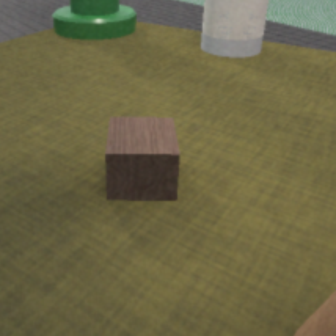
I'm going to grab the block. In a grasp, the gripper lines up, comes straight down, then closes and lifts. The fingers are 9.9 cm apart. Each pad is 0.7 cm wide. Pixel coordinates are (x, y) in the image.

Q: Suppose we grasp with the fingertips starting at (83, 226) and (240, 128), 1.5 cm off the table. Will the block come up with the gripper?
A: No.
